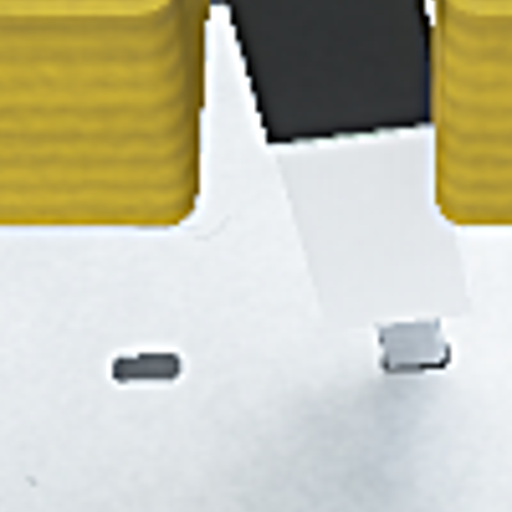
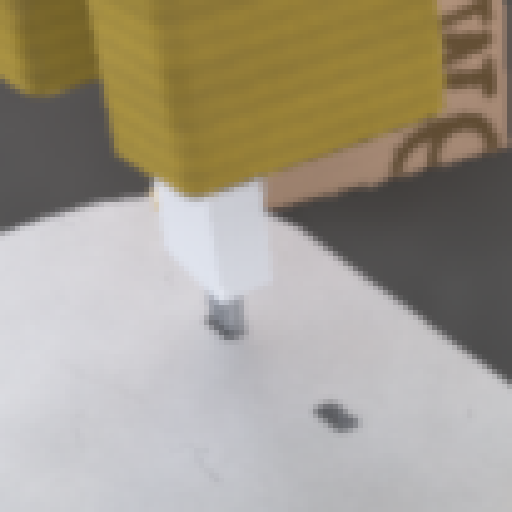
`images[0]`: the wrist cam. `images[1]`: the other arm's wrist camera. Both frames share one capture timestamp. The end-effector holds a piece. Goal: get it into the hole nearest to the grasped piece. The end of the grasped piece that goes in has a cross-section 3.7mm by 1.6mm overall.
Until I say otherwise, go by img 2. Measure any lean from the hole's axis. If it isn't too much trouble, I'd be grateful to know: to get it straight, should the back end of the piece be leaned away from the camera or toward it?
Away
